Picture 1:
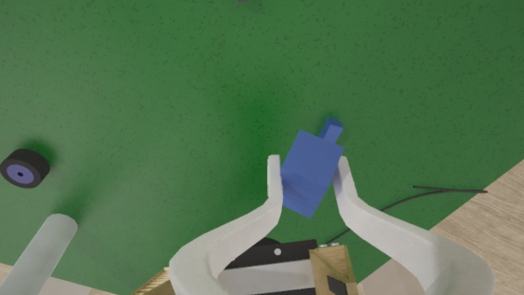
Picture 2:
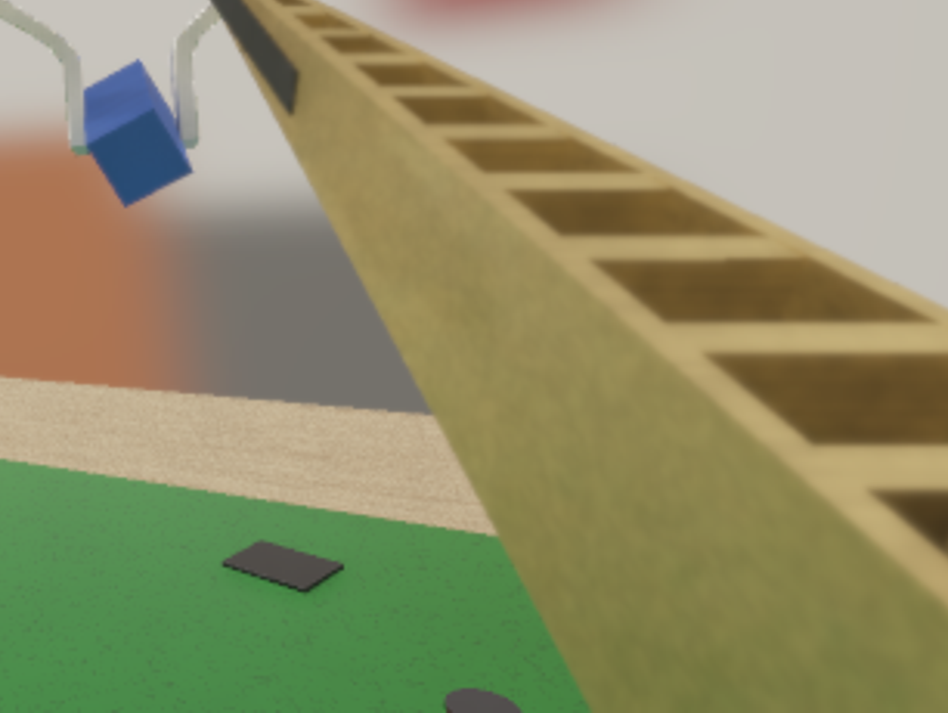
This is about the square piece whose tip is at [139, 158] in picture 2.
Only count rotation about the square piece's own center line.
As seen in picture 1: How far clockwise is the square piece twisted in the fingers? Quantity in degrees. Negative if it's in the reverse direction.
26
